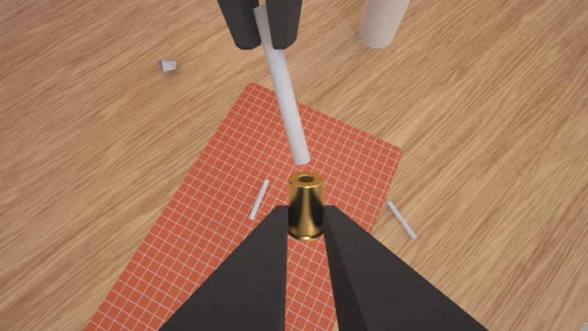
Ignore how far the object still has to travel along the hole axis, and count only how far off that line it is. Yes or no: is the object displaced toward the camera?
Yes
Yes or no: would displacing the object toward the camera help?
No
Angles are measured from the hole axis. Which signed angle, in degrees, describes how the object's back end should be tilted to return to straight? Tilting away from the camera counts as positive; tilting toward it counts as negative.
-4°
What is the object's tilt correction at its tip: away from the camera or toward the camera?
The tip needs 4° away from the camera.
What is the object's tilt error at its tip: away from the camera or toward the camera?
The tip is off by 4° toward the camera.
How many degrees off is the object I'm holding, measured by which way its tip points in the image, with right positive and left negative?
15°
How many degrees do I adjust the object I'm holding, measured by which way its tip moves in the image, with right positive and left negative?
-15°
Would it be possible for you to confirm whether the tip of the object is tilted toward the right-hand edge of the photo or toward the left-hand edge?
It is tilted toward the right-hand edge.
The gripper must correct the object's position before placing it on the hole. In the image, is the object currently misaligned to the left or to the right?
To the left
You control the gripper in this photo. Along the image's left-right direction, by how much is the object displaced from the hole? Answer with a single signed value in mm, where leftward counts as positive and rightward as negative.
+1.6 mm
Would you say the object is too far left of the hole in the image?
Yes
